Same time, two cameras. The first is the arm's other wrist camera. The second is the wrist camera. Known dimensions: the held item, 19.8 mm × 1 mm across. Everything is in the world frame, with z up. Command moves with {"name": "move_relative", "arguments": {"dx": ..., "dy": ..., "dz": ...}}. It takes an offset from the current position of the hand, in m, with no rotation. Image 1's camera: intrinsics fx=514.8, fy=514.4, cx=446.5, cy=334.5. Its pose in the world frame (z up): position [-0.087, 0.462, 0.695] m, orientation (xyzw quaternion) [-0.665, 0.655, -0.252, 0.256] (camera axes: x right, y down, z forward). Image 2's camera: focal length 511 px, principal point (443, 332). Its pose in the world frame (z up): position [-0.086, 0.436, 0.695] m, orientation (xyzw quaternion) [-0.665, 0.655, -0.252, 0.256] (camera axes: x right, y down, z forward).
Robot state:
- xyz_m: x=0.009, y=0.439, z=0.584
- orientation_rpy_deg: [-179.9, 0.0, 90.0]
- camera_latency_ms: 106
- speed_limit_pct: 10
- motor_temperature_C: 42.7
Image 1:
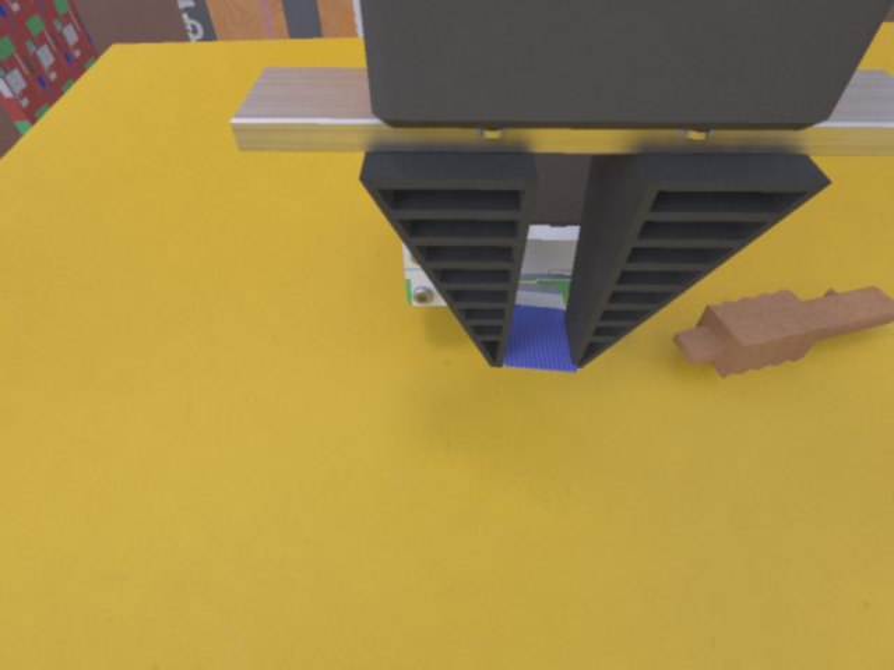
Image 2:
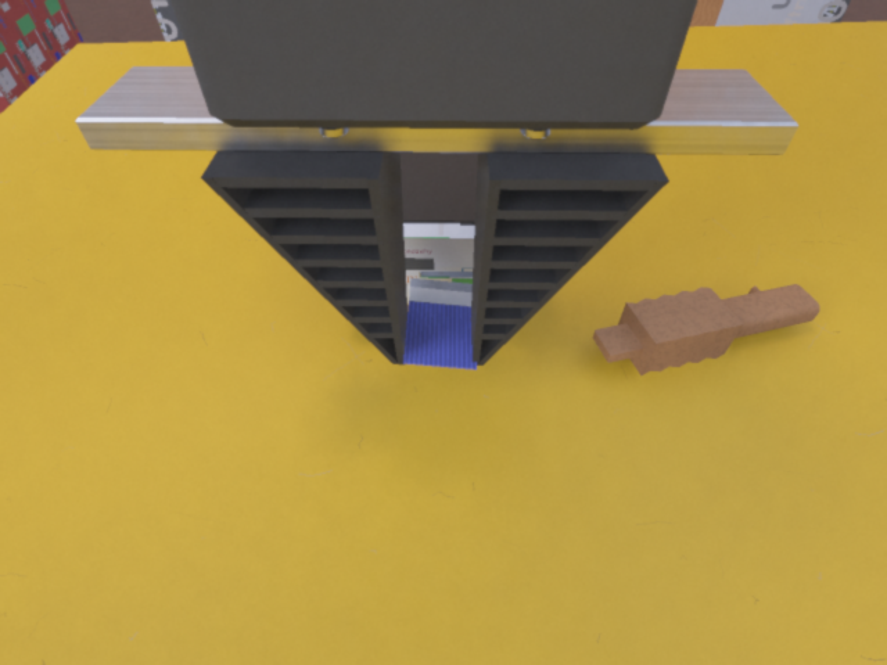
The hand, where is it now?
x=0.009, y=0.439, z=0.584

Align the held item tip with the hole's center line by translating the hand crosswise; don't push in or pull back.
{"name": "move_relative", "arguments": {"dx": 0.000, "dy": -0.004, "dz": 0.000}}

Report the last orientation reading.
[-179.9, 0.0, 90.0]
